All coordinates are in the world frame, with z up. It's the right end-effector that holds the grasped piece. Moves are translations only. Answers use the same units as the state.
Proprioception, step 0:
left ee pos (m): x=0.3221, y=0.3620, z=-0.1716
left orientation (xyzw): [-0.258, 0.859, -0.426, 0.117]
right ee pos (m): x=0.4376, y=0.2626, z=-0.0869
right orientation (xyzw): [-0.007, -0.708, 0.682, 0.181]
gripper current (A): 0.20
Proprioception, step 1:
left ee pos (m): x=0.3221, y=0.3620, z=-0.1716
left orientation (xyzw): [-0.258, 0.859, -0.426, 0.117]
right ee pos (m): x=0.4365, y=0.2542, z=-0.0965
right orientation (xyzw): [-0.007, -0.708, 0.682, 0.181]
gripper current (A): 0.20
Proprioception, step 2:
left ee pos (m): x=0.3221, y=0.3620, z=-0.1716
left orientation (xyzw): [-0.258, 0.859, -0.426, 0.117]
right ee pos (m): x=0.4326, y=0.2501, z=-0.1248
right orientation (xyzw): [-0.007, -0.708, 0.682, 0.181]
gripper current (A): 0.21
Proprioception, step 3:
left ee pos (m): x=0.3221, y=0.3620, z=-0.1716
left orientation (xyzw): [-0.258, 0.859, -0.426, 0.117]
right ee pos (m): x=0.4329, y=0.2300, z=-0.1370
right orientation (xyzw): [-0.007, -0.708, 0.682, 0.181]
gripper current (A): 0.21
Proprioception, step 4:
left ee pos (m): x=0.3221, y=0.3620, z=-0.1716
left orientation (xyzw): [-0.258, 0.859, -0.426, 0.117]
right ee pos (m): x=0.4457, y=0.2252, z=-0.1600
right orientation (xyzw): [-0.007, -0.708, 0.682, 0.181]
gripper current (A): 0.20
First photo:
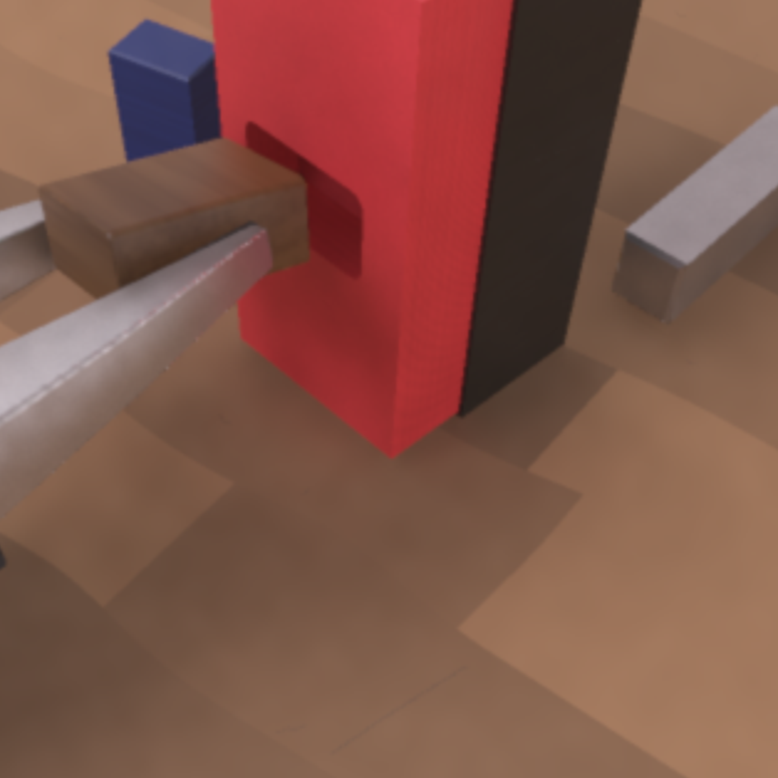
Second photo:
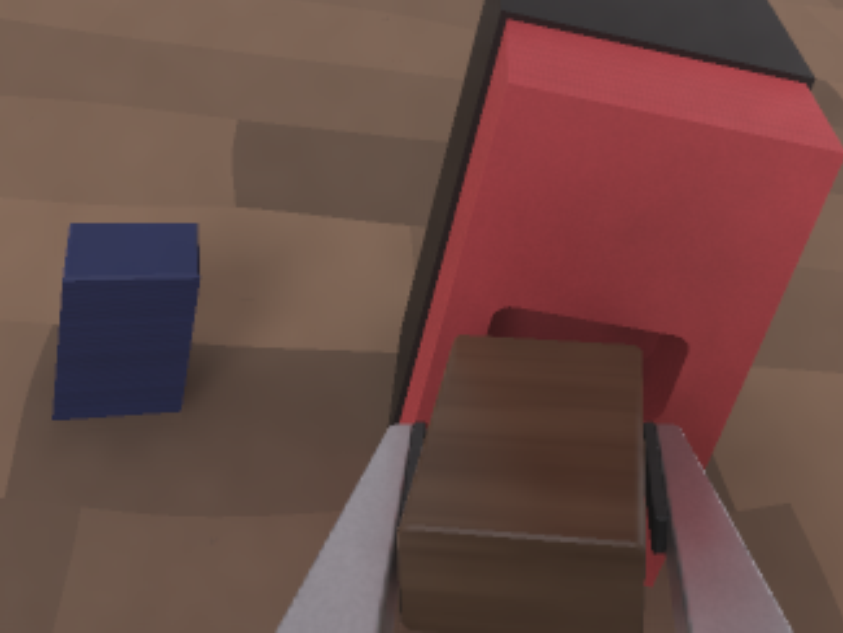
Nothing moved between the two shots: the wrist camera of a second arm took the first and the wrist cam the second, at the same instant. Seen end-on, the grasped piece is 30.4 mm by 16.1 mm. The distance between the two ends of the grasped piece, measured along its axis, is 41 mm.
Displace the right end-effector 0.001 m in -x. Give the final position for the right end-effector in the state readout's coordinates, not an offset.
x=0.4447, y=0.2252, z=-0.1600
